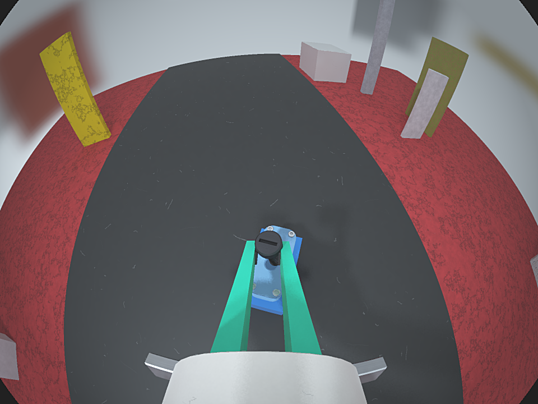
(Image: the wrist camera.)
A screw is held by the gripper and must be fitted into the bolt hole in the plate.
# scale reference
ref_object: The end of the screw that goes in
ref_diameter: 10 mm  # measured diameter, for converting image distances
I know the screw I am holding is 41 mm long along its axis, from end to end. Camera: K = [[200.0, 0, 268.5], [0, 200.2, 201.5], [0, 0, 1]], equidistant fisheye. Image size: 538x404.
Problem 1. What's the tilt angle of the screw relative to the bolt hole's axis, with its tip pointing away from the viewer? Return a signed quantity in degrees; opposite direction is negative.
2

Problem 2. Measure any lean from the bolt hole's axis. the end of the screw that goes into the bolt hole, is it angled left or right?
right

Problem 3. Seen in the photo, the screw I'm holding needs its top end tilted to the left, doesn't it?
No

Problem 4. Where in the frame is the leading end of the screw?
(275, 260)

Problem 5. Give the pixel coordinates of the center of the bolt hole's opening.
(271, 263)

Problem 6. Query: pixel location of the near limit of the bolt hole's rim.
(270, 269)

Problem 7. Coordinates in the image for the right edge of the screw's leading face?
(280, 261)

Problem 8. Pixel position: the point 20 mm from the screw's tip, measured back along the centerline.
(272, 253)

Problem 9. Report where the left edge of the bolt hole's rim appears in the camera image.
(265, 263)

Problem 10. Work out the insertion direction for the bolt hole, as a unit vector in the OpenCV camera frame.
[-0.01, 0.58, 0.81]

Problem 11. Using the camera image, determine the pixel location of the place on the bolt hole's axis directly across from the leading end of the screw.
(271, 259)

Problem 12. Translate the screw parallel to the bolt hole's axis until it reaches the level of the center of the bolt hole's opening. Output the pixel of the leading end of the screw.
(274, 264)

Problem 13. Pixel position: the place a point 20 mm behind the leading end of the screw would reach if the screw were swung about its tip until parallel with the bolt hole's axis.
(276, 252)
